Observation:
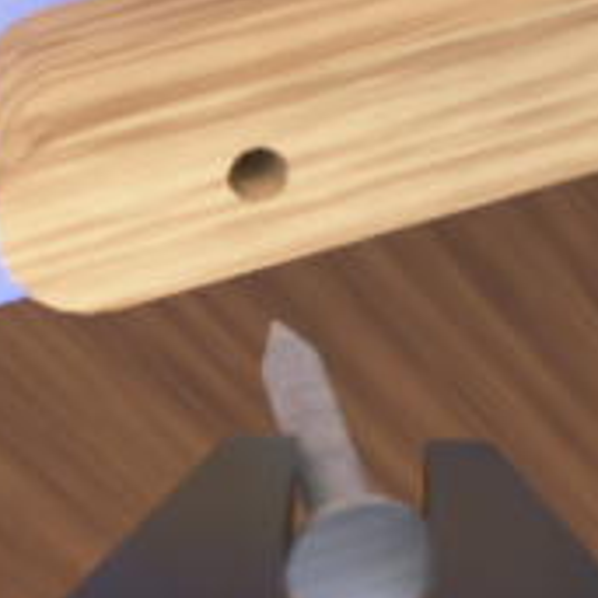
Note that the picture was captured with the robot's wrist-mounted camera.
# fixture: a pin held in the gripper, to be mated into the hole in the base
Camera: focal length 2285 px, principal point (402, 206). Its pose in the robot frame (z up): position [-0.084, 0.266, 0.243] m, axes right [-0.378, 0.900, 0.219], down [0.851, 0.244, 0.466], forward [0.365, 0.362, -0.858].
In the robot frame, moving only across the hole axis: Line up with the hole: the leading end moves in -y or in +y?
+y
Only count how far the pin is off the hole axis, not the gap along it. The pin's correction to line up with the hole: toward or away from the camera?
Away
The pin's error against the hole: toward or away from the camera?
Toward
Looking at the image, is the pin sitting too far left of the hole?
Yes
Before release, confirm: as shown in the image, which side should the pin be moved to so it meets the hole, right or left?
Right
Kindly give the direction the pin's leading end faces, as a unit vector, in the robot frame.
[0.03, 0.01, -1.00]
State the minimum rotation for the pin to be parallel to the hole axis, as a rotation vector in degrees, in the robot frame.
[-1, 2, 0]
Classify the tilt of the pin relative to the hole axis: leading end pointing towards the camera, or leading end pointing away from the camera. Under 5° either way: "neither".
neither
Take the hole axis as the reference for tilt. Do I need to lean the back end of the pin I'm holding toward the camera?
No.
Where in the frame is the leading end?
(275, 324)
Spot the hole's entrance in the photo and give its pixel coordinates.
(258, 175)
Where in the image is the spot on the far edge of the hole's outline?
(267, 200)
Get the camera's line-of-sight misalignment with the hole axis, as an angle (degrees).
29
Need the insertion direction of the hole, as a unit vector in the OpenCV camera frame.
[-0.22, -0.47, 0.86]
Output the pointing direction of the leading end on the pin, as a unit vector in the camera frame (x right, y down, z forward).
[-0.22, -0.44, 0.87]
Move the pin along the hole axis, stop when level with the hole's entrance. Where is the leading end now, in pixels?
(226, 177)
